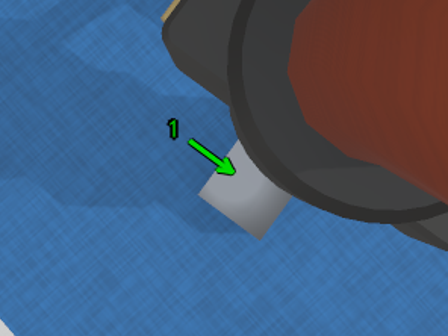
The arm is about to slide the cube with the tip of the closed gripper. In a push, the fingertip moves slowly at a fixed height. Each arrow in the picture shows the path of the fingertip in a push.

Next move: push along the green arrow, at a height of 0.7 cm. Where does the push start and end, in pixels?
From [190, 141] to [231, 171]

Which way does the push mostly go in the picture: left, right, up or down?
right

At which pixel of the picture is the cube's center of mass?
[250, 185]

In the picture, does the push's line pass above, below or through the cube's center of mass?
Through it

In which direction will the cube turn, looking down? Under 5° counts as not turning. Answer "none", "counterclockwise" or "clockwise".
none
